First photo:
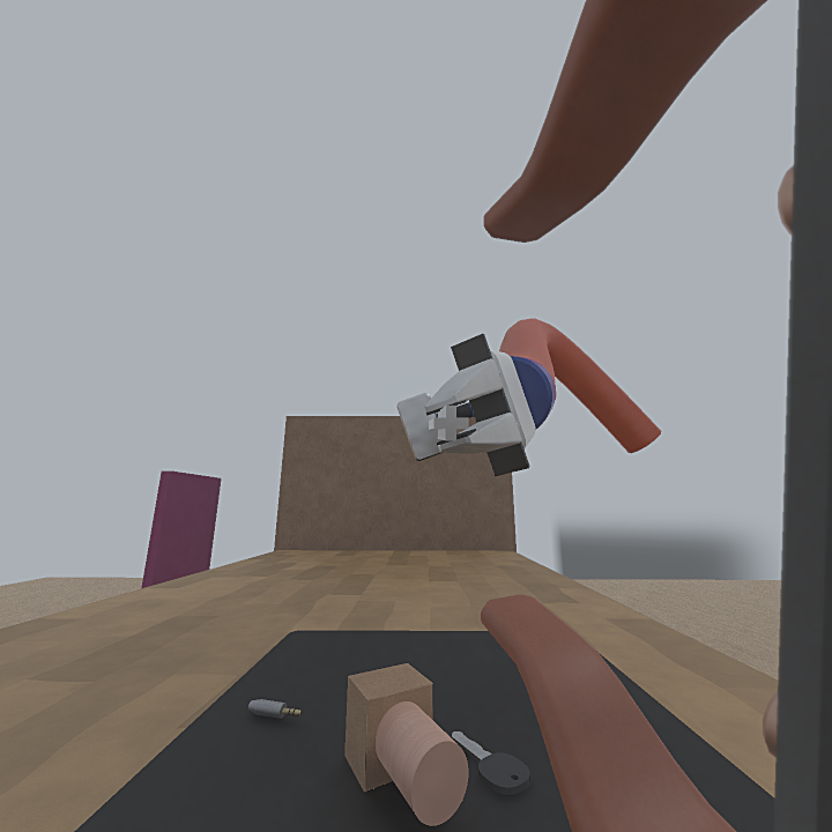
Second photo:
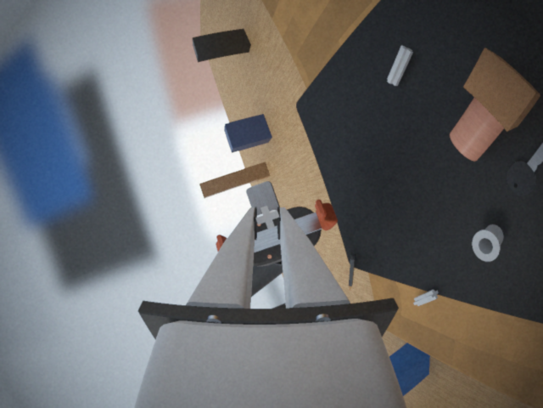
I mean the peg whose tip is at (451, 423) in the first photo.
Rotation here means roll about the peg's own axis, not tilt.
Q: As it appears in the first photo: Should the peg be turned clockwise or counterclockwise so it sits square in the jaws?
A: counterclockwise

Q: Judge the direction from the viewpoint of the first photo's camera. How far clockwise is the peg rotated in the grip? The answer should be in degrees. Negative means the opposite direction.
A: 19

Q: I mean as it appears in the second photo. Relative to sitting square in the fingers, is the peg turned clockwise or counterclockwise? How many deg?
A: counterclockwise, 19 degrees

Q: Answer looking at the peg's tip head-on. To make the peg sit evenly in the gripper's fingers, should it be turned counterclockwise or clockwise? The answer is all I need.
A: counterclockwise
